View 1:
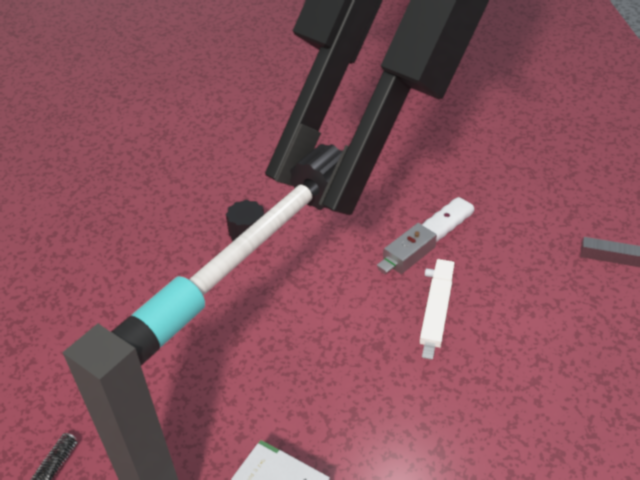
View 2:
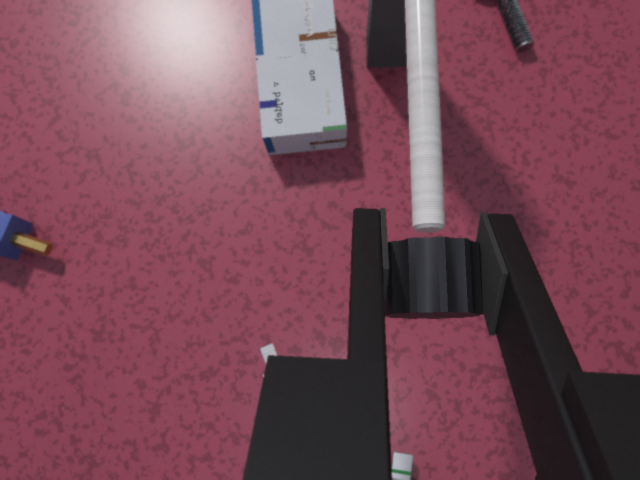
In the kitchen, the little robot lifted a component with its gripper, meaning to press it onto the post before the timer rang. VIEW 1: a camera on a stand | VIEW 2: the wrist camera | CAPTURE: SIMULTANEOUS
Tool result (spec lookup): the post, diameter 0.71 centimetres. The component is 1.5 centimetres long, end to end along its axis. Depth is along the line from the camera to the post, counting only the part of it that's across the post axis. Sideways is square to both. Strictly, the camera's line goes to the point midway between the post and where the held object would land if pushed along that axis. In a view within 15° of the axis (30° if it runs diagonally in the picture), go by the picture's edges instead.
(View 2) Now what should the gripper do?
It's lined up and straight, so guide it straight on.

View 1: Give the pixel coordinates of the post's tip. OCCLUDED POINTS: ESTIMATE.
(305, 192)

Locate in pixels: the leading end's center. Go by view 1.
(311, 187)

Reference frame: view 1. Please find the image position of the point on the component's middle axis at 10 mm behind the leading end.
(327, 173)

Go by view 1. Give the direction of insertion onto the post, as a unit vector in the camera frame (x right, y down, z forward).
[-0.60, 0.57, -0.57]

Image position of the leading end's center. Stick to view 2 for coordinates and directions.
(429, 246)

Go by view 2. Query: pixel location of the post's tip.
(429, 229)

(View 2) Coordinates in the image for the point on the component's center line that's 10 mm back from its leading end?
(431, 292)

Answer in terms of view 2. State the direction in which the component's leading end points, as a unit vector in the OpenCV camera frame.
[0.00, -0.98, 0.20]

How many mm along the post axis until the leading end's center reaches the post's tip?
4 mm

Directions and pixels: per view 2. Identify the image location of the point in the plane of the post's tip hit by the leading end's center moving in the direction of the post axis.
(429, 229)

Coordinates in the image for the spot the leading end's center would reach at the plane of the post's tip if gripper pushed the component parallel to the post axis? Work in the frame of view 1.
(305, 192)
